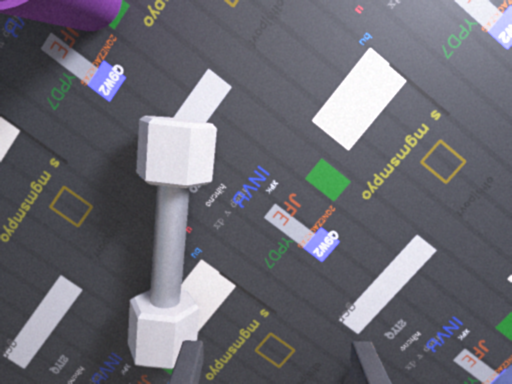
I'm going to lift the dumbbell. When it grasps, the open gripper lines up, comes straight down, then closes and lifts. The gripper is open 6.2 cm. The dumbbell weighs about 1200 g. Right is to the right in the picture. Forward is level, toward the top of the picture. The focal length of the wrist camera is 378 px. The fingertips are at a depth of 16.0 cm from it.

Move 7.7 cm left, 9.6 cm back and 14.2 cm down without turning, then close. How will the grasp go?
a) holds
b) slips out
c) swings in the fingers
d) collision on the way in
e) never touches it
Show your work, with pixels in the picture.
Open fingertips: (140, 347) and (213, 347)
Their height above the table: 2.1 cm
Way in: a finger hits the dumbbell at (133, 355).
Answer: d

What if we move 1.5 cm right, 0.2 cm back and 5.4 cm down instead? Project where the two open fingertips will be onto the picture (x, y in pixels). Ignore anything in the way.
(244, 294) and (354, 295)

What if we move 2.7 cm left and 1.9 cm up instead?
(123, 381) and (289, 383)

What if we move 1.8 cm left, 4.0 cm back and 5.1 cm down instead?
(187, 357) and (294, 358)

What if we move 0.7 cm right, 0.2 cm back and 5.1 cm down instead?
(230, 297) and (342, 298)

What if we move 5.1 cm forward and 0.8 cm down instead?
(202, 230) and (352, 230)

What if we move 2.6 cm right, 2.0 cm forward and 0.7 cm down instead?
(265, 299) and (410, 300)

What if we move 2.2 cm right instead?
(254, 351) and (401, 352)

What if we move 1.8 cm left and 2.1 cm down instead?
(172, 322) and (302, 323)
